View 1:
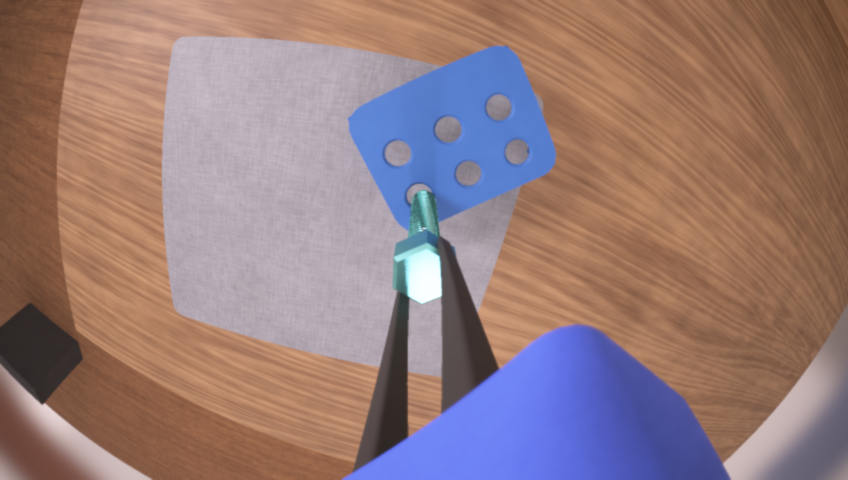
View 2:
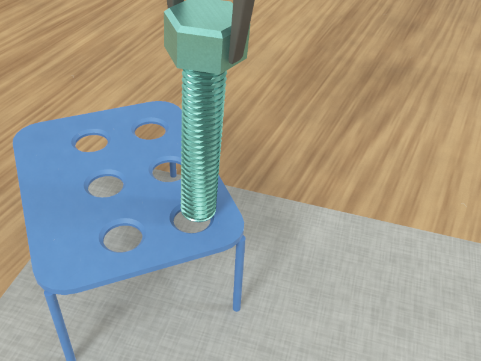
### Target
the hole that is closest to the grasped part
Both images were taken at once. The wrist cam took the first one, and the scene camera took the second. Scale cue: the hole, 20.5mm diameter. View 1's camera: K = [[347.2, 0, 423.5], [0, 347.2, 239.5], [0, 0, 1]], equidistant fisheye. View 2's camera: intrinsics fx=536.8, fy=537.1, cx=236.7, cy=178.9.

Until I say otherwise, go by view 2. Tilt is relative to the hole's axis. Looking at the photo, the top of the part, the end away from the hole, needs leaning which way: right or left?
left
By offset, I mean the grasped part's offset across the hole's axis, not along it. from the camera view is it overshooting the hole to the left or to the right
to the right
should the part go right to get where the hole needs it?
no
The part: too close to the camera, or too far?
Too far
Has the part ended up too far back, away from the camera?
Yes
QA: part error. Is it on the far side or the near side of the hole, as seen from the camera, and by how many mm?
Far side, 3.0 mm
